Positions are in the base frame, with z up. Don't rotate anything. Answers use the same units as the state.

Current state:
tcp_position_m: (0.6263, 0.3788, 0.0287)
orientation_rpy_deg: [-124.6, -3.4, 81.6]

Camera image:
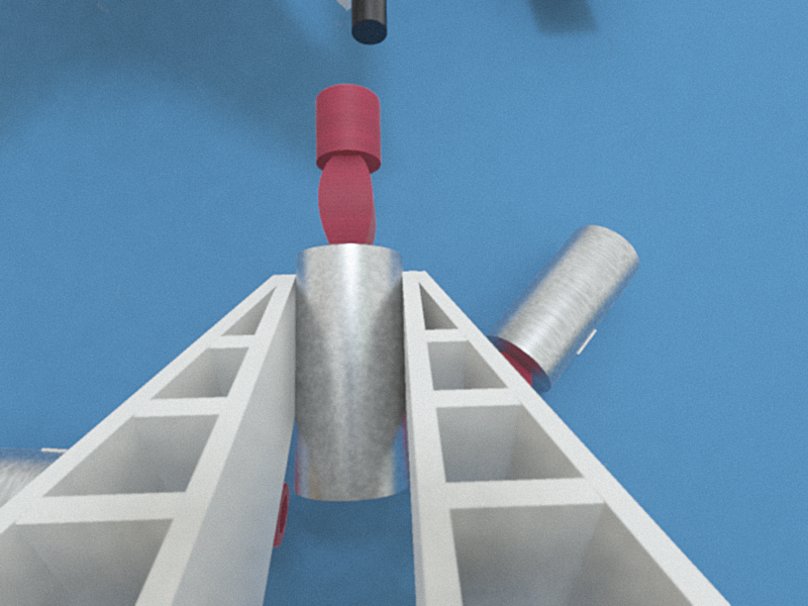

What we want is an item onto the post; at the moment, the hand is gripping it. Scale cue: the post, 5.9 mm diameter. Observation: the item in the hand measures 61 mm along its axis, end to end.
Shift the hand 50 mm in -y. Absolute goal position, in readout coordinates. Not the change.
(0.6263, 0.3288, 0.0287)
